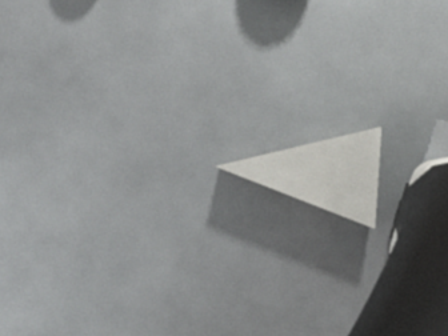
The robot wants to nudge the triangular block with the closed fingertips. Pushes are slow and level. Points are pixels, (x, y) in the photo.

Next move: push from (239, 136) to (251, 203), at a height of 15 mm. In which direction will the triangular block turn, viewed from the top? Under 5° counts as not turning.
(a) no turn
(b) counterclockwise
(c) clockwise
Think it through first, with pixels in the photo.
In the photo, it goes mostly down.
The center of mass is at (322, 174).
The push's line passes left of the center of mass.
Pushing down, left of the center of mass, turns it counterclockwise.
Answer: b
